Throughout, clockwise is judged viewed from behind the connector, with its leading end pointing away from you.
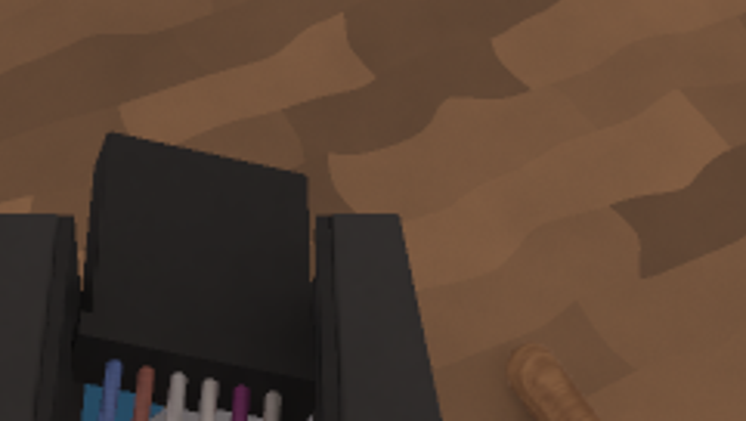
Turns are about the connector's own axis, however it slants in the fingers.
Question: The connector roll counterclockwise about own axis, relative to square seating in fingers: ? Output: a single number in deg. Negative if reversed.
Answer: -18
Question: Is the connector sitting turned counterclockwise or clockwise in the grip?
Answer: clockwise
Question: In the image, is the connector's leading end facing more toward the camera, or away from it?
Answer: away
